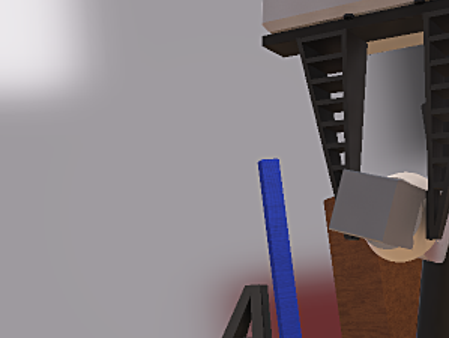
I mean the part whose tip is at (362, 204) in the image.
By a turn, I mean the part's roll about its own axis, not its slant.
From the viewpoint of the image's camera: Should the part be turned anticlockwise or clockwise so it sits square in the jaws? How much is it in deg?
14° anticlockwise
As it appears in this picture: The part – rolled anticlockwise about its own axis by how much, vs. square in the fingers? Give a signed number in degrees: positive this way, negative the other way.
-14
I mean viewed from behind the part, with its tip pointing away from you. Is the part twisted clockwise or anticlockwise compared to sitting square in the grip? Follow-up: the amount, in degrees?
14° anticlockwise
